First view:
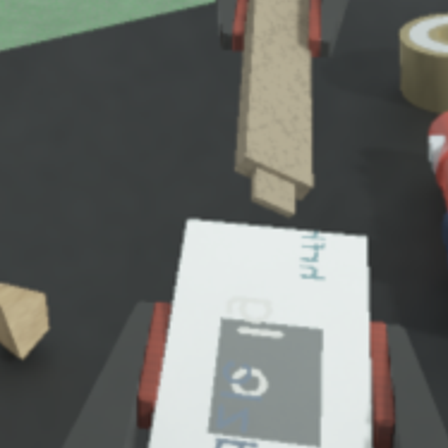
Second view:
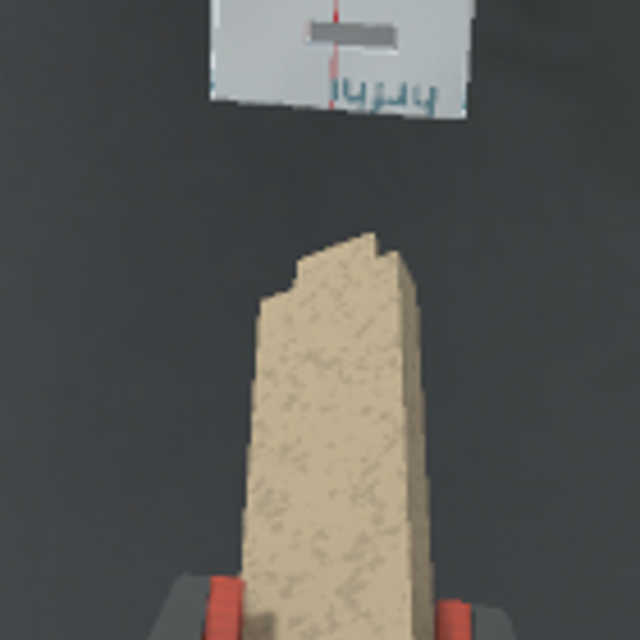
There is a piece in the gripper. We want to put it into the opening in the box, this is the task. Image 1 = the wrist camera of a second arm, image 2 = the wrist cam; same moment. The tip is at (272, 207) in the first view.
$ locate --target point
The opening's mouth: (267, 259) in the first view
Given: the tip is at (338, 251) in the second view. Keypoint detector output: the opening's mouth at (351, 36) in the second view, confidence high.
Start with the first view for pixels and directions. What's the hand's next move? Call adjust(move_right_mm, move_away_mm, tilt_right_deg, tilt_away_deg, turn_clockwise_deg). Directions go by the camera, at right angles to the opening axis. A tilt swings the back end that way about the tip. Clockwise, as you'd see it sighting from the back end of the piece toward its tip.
adjust(-0.2, -10.7, 2, 0, 27)

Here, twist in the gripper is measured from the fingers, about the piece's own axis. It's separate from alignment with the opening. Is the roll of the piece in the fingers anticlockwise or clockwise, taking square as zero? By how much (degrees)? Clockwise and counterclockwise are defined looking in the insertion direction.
27.4° anticlockwise
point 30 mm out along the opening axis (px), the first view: (278, 121)
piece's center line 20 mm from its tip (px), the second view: (337, 392)
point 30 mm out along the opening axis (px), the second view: (338, 204)
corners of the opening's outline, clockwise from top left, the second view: (307, 22), (396, 29), (394, 50), (306, 44)
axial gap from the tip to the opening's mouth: 20.7 mm
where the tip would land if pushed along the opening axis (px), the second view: (347, 133)
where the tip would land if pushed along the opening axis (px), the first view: (264, 309)

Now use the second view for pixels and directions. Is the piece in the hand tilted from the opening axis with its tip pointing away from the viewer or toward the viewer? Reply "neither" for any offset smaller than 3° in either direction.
neither
